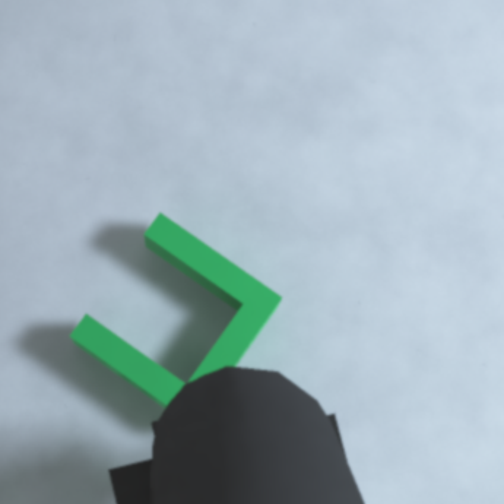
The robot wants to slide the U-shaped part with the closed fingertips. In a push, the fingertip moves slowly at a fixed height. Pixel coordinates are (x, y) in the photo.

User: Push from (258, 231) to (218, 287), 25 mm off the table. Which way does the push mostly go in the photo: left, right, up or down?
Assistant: down

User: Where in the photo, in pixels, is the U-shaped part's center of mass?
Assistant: (188, 329)

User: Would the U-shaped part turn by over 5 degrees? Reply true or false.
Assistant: false
